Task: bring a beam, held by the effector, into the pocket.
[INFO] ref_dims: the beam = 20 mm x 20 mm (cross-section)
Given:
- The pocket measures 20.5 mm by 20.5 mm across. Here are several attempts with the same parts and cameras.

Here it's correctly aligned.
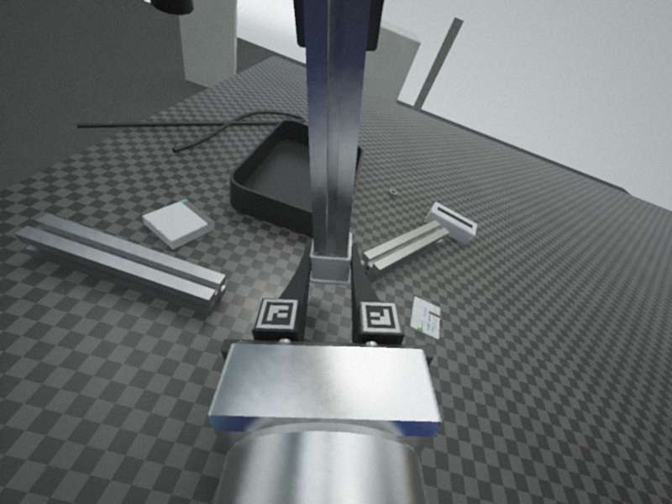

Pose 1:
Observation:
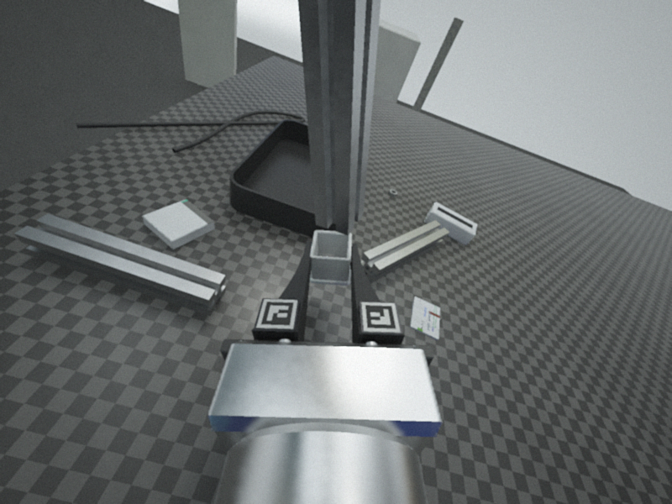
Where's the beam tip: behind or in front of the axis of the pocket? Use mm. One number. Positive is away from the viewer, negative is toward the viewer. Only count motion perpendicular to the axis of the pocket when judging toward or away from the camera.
-0.2
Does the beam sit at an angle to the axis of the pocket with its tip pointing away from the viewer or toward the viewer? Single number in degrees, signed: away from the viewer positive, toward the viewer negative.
0

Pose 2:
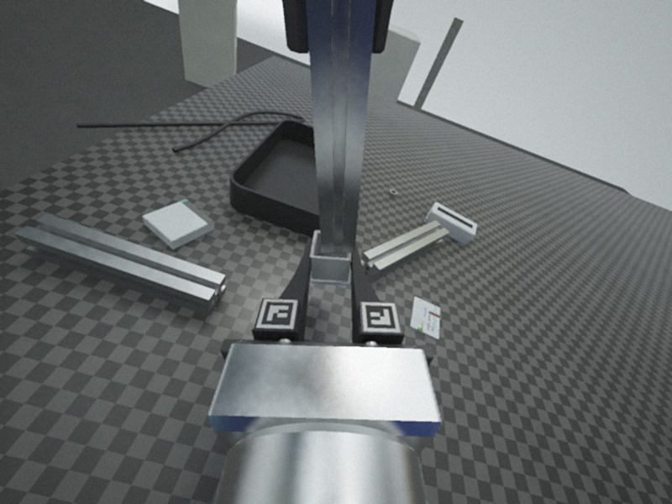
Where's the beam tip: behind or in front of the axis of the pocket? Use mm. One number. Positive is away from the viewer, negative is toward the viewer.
2.1
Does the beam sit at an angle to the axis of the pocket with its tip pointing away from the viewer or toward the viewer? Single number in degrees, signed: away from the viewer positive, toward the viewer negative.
3

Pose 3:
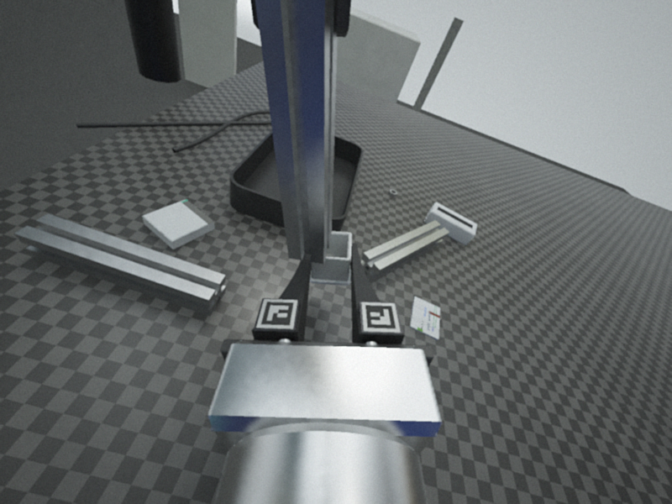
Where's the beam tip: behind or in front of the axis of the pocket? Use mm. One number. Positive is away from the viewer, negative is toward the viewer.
-10.5
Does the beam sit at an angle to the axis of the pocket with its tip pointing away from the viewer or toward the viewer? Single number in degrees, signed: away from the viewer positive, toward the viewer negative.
-2

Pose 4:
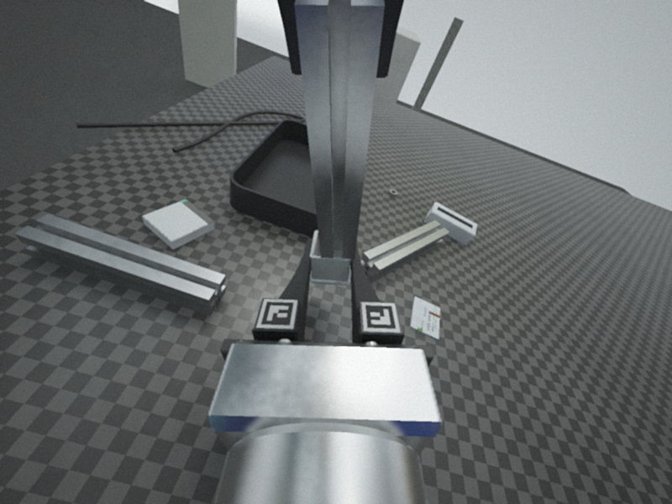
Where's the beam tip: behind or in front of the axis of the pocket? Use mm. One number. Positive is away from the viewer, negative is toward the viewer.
-2.4
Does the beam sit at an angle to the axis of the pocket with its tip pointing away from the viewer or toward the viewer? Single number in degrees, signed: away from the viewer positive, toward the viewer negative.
13

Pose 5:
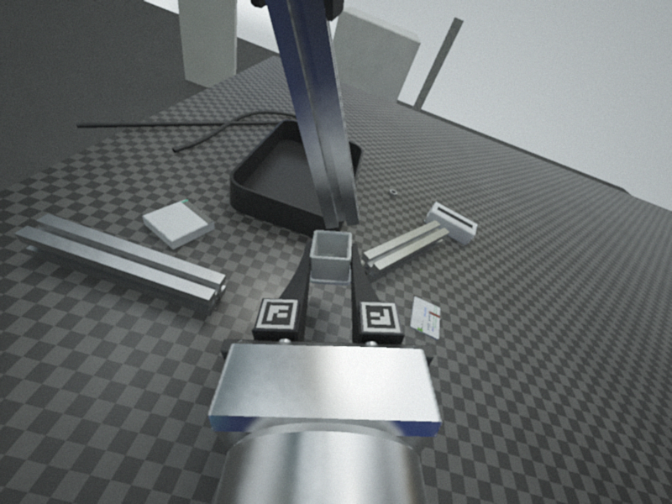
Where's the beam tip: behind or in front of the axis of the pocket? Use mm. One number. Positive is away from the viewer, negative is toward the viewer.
12.3
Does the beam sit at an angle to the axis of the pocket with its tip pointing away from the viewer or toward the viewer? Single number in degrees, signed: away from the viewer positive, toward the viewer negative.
-4

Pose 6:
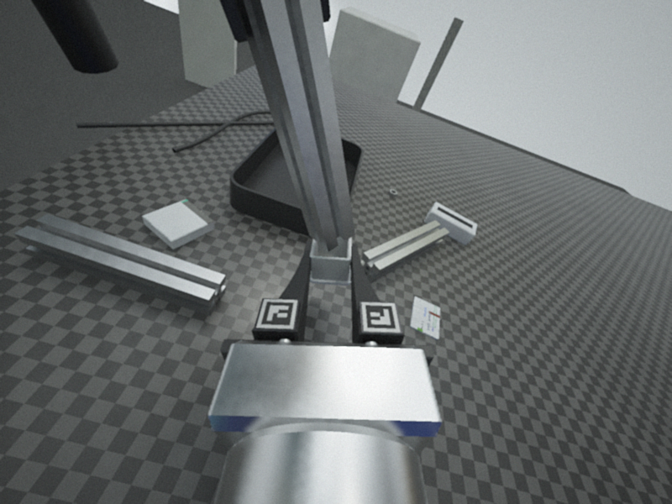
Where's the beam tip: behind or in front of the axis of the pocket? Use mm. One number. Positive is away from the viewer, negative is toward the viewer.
-0.2
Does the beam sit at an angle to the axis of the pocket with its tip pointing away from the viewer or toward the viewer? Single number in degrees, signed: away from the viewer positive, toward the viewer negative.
0

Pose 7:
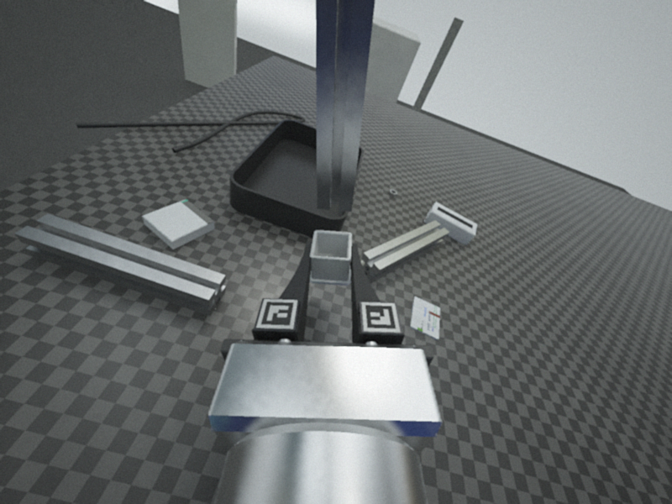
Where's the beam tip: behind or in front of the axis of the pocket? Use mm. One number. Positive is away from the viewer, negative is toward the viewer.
14.5
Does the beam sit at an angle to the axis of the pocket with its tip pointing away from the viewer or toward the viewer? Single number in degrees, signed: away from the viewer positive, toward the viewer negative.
0
